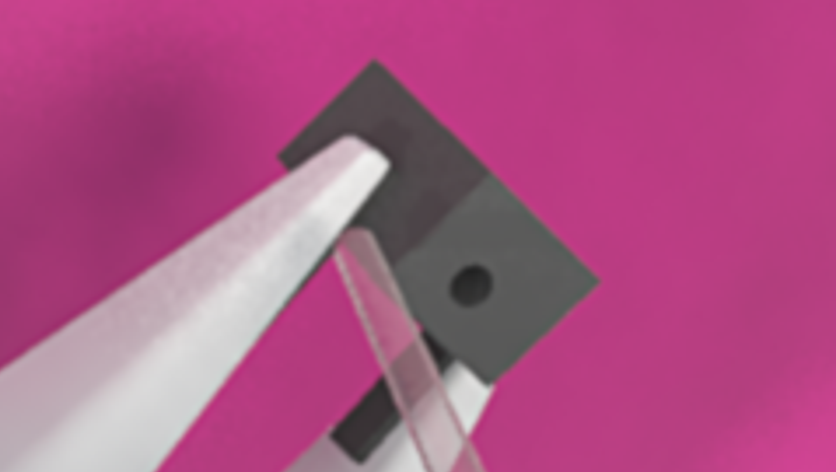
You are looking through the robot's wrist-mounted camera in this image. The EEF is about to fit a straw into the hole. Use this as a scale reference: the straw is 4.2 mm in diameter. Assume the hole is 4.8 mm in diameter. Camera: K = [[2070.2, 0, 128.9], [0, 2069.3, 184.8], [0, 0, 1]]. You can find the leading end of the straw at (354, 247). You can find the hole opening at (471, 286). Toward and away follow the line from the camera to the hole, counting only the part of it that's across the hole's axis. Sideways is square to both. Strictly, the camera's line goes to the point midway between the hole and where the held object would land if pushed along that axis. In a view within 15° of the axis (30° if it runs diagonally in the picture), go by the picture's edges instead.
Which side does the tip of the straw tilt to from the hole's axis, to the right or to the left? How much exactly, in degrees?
Right, 6°
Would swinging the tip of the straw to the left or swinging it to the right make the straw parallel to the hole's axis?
Left
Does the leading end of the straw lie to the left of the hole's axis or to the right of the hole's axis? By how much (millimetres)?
Left, 6 mm
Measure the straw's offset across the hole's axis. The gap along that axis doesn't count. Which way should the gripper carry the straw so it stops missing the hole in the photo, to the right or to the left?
It should carry it to the right.
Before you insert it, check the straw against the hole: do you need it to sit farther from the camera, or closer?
Farther
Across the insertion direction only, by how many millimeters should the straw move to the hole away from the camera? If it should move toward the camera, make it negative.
+14 mm
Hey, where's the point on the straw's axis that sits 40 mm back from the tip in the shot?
(448, 456)
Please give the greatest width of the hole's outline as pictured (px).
47 px
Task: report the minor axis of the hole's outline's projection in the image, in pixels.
40 px
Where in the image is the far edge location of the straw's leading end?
(367, 262)
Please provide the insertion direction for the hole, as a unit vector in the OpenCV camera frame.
[-0.22, -0.37, 0.90]
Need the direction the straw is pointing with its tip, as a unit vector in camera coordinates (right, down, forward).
[-0.09, -0.39, 0.92]
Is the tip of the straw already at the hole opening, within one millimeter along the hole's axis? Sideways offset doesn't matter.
No
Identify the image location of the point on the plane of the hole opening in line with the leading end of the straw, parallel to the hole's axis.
(343, 233)
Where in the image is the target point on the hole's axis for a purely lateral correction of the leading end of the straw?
(484, 300)
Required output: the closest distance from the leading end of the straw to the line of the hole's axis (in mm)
16 mm
